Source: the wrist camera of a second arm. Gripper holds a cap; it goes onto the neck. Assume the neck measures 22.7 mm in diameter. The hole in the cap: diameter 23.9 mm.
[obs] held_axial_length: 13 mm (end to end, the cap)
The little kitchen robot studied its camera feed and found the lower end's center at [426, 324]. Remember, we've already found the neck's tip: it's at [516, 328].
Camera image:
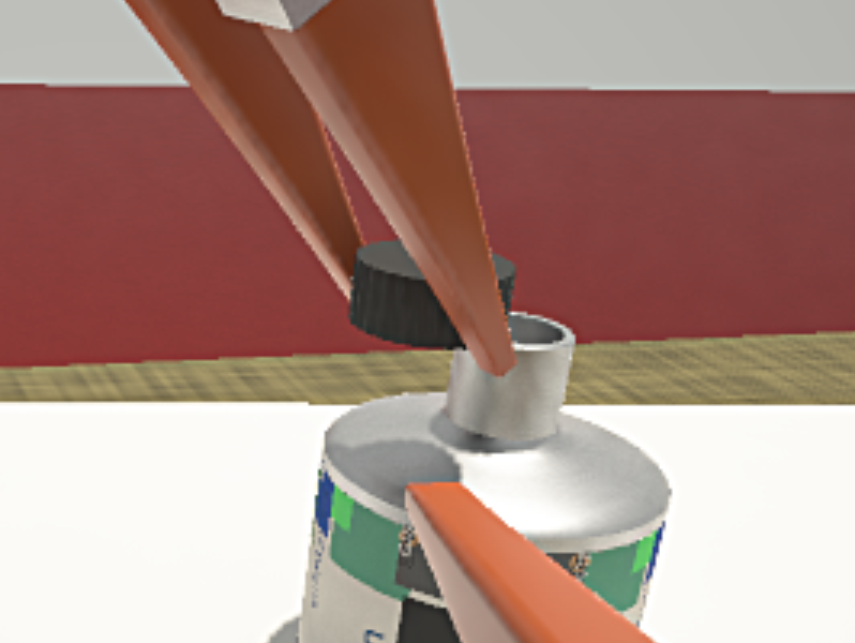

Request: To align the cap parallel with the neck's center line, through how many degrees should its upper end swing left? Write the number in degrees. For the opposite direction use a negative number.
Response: -1

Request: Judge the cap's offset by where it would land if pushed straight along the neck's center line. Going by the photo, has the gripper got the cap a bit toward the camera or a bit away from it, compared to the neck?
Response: A bit toward the camera, 19 mm.

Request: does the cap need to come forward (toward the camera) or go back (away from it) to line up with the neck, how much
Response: back, 19 mm

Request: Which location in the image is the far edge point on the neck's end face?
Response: [517, 312]

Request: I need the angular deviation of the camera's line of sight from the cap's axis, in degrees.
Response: 73°

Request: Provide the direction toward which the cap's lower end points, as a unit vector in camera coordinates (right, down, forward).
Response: [-0.04, 0.92, 0.39]

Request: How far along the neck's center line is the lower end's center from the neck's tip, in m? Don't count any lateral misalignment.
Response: 0.004 m

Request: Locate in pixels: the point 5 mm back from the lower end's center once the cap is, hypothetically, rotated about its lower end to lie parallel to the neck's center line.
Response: [429, 299]

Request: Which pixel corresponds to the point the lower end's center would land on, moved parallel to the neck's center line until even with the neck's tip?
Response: [422, 346]
